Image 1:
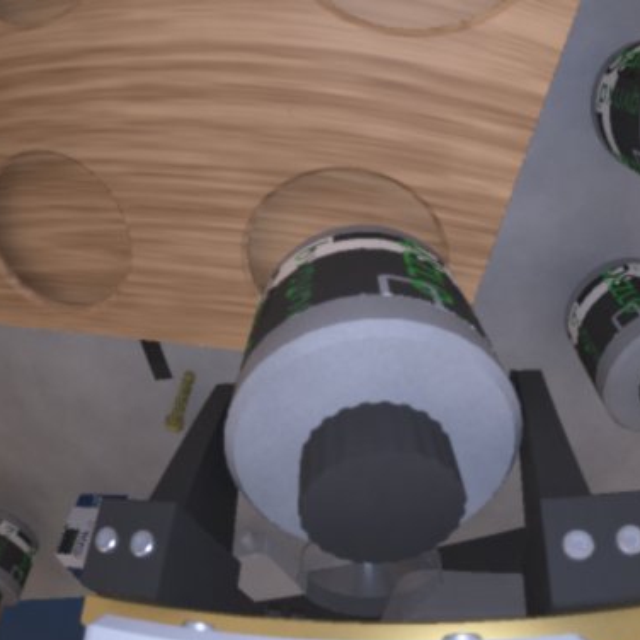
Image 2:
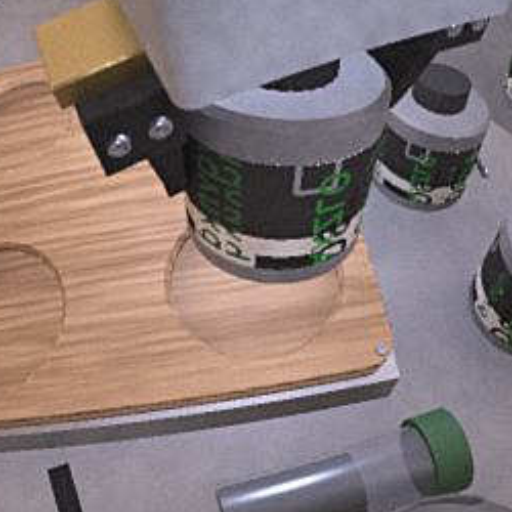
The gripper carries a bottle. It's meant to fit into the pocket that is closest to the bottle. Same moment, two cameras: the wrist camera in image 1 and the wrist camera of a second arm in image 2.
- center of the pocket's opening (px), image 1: [343, 265]
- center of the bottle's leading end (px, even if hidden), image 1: [361, 321]
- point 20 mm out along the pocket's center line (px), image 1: [337, 302]
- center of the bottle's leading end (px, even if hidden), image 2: [273, 221]
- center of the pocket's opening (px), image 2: [254, 274]
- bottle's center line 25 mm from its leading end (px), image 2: [277, 158]
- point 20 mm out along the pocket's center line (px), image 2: [253, 247]
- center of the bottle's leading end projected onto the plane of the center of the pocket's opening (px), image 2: [271, 265]
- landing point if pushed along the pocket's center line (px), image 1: [366, 261]
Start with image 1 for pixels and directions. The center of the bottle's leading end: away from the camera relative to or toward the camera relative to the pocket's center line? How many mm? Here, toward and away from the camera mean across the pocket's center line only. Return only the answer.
toward, 2 mm
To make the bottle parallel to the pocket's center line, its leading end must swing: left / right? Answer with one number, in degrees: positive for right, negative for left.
4
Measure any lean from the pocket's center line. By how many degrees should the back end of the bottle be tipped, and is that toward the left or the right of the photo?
4°, toward the left.
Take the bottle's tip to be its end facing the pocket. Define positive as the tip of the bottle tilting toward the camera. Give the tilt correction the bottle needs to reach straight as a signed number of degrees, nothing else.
12
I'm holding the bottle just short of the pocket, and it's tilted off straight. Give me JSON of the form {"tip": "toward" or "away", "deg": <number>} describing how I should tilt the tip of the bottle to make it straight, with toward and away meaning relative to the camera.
{"tip": "toward", "deg": 12}
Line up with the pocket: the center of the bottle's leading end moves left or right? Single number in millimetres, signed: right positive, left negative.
-7
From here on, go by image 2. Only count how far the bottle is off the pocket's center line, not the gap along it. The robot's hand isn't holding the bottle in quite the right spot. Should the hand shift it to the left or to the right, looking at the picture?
It should shift it to the left.
